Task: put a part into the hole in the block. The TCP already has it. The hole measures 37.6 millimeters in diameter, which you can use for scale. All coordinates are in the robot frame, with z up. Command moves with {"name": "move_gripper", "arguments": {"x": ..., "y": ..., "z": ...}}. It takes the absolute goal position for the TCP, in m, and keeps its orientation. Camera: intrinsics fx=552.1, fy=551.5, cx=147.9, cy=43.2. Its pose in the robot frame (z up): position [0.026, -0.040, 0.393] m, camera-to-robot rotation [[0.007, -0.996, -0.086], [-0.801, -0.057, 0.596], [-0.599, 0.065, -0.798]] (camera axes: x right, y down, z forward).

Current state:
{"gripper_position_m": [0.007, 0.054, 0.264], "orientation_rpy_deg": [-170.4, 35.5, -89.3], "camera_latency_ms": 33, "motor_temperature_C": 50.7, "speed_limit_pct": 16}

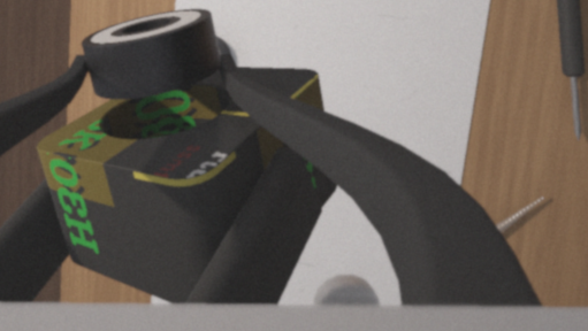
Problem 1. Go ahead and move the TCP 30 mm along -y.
{"name": "move_gripper", "arguments": {"x": 0.007, "y": 0.024, "z": 0.264}}
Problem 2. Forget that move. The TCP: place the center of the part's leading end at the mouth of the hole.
{"name": "move_gripper", "arguments": {"x": -0.003, "y": 0.053, "z": 0.262}}
